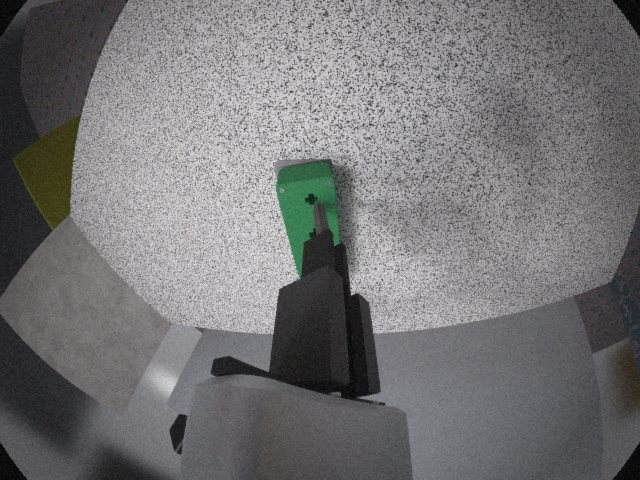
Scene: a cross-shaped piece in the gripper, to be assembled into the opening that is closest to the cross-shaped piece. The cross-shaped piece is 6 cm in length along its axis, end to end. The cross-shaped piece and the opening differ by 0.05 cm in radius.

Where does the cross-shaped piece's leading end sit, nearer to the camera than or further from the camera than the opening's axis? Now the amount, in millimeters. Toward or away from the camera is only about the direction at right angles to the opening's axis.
7 mm further

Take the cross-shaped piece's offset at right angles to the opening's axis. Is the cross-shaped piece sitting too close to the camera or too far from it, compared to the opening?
Too far

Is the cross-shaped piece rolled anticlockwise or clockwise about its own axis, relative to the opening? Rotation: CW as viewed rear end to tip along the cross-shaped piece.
anticlockwise

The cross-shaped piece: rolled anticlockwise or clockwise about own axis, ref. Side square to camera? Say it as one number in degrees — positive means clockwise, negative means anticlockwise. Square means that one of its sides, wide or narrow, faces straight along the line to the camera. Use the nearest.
-30
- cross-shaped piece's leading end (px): x=318, y=207
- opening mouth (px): x=311, y=199
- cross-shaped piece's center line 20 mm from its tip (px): x=320, y=220
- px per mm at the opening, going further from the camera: 1.0
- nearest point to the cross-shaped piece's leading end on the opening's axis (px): x=311, y=201
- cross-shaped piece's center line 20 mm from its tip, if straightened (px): x=320, y=220
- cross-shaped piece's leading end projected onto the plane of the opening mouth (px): x=318, y=205
